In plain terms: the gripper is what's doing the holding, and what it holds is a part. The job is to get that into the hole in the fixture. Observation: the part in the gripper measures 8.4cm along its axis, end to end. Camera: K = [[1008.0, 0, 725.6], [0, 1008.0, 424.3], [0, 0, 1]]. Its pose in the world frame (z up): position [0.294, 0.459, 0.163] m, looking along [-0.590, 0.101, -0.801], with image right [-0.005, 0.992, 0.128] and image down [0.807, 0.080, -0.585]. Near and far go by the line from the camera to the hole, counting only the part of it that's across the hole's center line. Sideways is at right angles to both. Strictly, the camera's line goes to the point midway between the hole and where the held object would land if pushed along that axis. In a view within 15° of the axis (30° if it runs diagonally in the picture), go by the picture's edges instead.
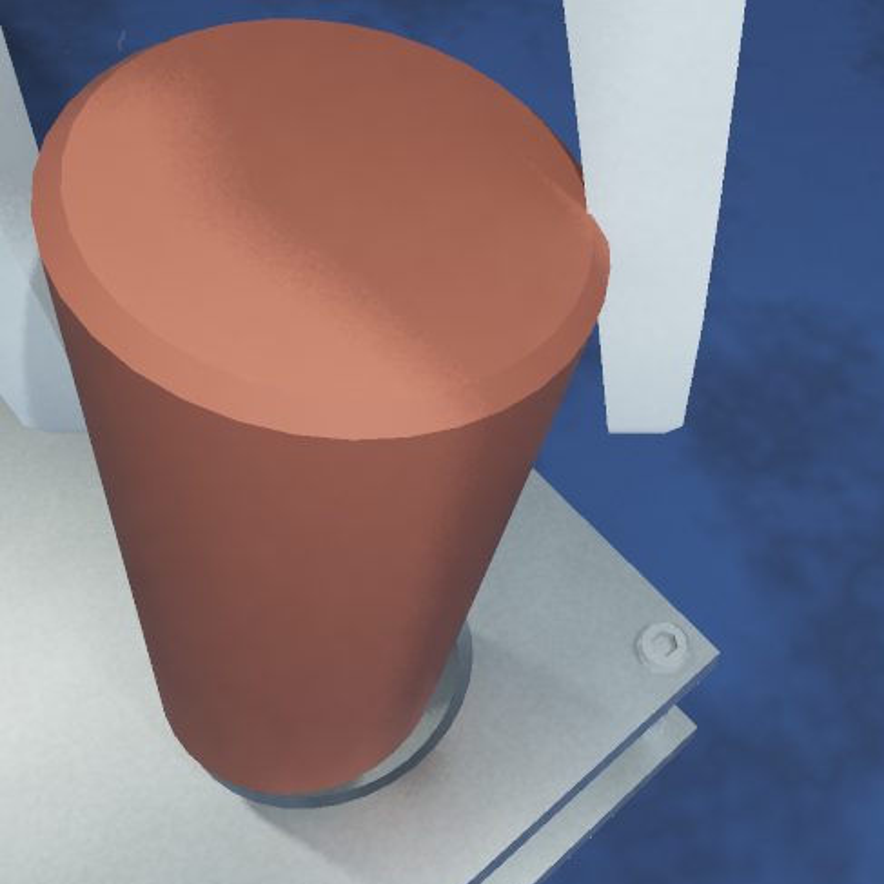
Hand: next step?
Tilt the part's top 9 deg left and 10 deg away from the camera, pivoting on its tip. Shift the part 2.4 mm right and 1.3 mm away from the camera. Then guide it straight in.
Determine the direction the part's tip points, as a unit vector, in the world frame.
[-0.05, -0.24, -0.97]
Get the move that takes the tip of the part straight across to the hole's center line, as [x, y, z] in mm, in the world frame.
[-2.4, 1.2, 0.0]
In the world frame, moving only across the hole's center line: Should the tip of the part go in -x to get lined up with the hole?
Yes
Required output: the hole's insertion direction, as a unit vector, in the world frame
[0.00, 0.00, -1.00]
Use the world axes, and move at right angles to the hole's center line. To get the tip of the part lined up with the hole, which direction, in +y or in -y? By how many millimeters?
+y, 1.2 mm
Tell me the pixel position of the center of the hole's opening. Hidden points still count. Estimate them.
(329, 665)
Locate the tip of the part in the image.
(305, 664)
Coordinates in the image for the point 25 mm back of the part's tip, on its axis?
(313, 585)
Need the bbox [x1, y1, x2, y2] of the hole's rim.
[196, 556, 457, 790]
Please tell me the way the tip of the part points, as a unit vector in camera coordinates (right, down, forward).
[-0.36, 0.51, 0.78]
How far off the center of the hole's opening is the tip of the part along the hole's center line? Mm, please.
6.1 mm
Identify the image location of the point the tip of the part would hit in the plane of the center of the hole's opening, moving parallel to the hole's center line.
(315, 683)
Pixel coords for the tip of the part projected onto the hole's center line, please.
(320, 646)
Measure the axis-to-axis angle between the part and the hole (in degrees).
14 deg
